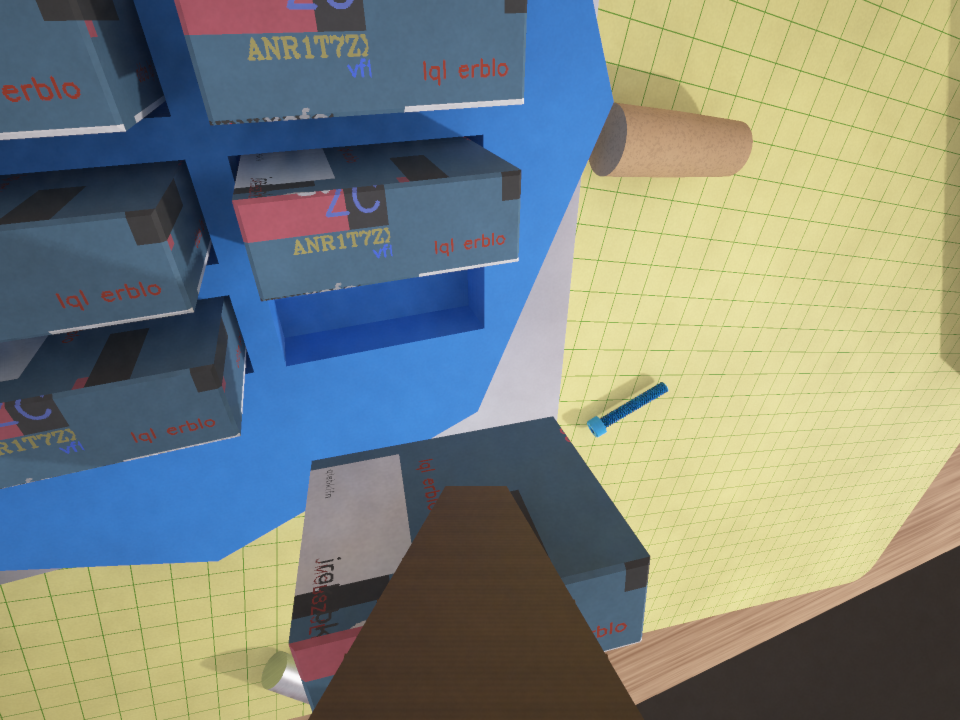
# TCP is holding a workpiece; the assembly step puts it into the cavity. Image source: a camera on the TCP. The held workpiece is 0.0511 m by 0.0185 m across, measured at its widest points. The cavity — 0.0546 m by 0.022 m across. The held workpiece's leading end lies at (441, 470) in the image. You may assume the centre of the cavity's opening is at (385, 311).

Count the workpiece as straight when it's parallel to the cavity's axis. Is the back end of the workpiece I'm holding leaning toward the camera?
Yes.
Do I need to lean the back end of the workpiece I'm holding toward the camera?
No.
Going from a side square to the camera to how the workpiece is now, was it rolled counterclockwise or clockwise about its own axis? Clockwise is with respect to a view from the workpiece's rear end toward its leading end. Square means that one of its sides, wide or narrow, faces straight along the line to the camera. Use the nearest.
clockwise
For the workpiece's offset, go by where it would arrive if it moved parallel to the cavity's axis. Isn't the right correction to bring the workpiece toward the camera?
Yes
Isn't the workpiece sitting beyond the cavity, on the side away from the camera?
Yes
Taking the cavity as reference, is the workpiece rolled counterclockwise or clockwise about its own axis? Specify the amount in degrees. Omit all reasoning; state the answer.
counterclockwise, 0.7°
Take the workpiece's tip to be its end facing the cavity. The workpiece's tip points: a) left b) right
b
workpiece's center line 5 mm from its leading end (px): (444, 485)
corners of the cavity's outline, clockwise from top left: (264, 289), (484, 256), (484, 328), (286, 366)
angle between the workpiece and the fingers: 18.7°
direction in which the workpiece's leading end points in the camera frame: [-0.22, -0.40, 0.89]
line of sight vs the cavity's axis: 29.0°
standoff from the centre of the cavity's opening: 41 mm
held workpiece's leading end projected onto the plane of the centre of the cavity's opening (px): (401, 368)
